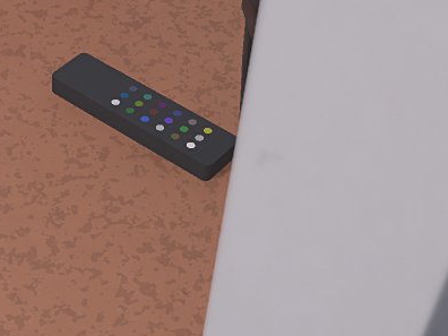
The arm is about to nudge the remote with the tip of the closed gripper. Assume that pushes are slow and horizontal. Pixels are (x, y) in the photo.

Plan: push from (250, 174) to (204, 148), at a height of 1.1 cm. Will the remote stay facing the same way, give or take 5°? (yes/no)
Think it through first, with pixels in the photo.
In the photo, it goes mostly left.
The center of mass is at (141, 113).
The push's line passes through the center of mass.
Pushing left, through the center of mass, slides it with almost no turn.
Answer: yes
